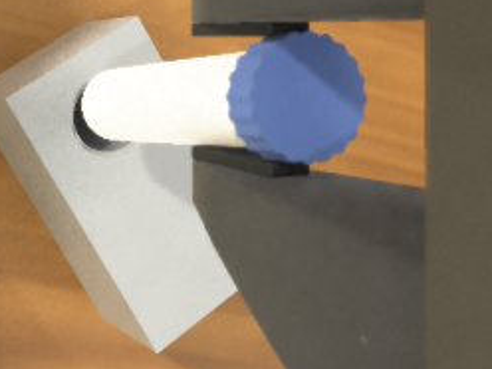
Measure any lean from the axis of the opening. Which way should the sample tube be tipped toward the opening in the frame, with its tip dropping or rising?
rising

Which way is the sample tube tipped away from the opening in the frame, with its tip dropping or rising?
dropping

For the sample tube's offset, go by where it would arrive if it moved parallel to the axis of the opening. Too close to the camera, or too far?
Too close.

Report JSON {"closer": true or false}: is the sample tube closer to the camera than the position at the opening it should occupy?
{"closer": true}

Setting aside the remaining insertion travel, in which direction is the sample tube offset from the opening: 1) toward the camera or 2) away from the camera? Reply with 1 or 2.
1

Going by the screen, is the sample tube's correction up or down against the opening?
The correction is down on the screen.
